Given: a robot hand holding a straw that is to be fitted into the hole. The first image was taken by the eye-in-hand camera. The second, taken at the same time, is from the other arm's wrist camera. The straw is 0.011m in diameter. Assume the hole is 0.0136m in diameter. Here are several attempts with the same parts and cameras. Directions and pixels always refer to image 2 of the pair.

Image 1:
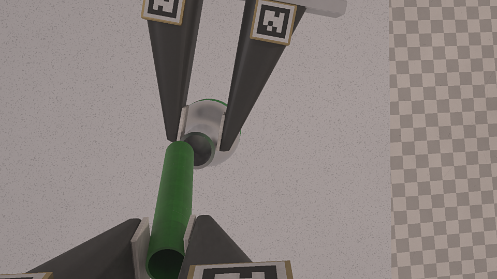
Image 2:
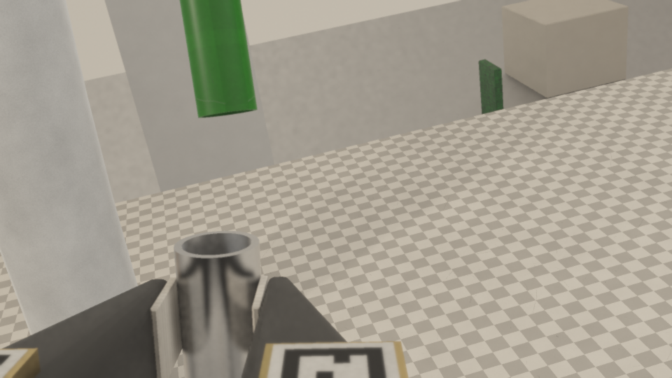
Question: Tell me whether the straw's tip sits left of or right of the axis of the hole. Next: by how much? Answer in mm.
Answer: right, 3.7 mm
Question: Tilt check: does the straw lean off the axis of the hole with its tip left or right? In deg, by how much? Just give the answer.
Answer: right, 5 degrees
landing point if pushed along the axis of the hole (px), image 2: (236, 246)
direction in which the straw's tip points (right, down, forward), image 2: [0.14, 0.99, 0.07]

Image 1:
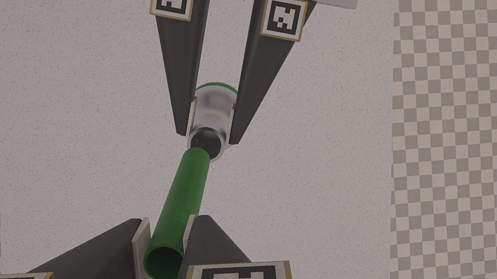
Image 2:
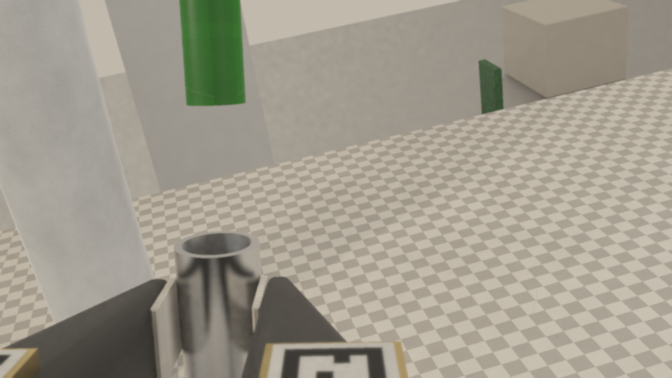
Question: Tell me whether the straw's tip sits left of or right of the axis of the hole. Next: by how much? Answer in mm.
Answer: right, 1.7 mm
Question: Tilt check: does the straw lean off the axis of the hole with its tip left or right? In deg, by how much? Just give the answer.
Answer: 0 degrees
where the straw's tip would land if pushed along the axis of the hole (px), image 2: (225, 244)
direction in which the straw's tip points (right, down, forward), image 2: [0.03, 0.98, 0.19]

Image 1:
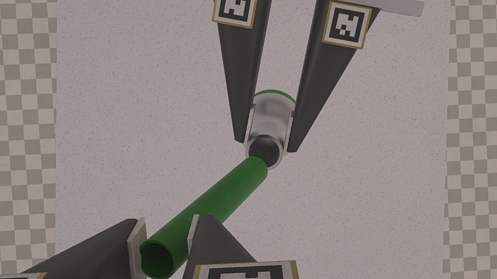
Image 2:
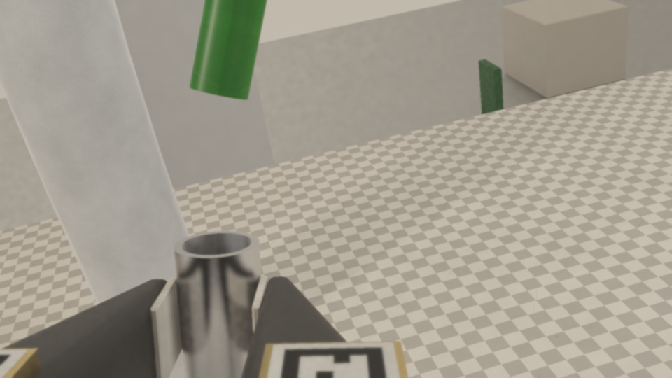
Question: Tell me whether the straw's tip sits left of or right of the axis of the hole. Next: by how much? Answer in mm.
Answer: right, 2.3 mm
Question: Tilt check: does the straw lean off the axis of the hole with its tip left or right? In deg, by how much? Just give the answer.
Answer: left, 14 degrees
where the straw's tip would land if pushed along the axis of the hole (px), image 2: (228, 243)
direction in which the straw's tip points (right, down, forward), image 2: [-0.21, 0.96, 0.17]

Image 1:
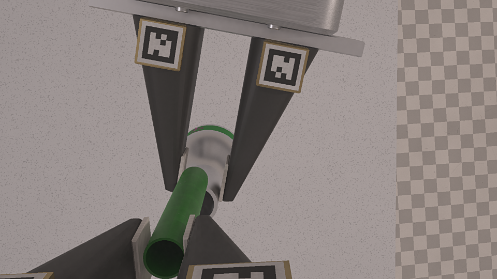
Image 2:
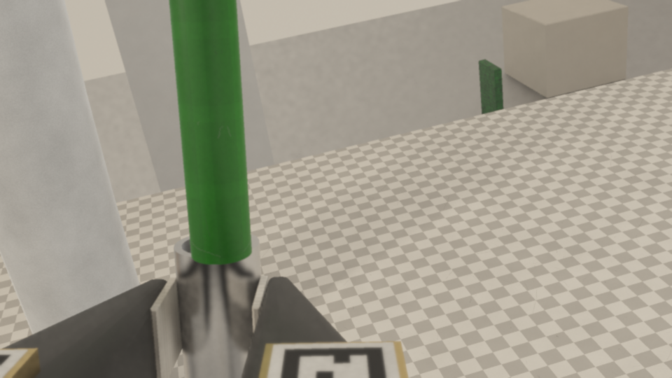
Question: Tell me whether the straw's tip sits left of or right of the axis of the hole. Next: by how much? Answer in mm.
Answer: right, 0.8 mm
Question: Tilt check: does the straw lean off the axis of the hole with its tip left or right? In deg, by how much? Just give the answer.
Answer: 0 degrees
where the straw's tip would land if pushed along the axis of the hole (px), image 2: (222, 261)
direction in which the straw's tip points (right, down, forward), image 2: [0.02, 0.96, 0.29]

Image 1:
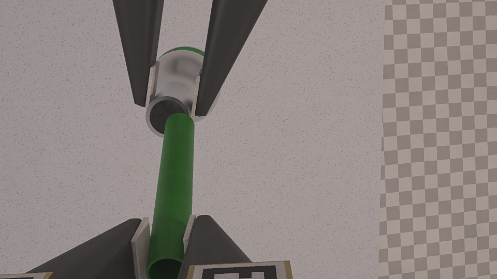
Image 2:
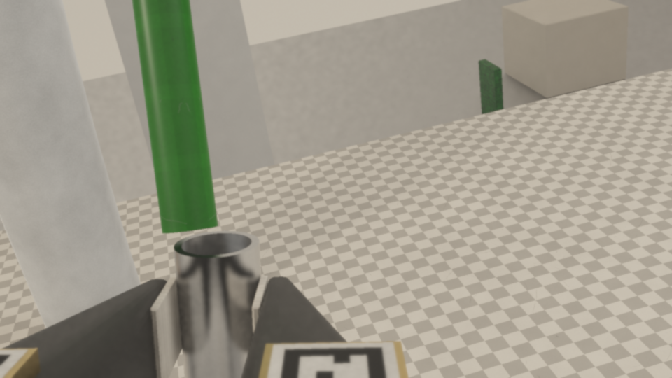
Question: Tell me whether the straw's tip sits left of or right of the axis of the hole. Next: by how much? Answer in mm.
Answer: left, 4.9 mm
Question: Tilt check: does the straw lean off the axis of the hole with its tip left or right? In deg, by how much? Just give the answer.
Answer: right, 3 degrees
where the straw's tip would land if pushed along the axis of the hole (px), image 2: (191, 241)
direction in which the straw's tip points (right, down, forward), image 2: [0.12, 0.99, 0.04]
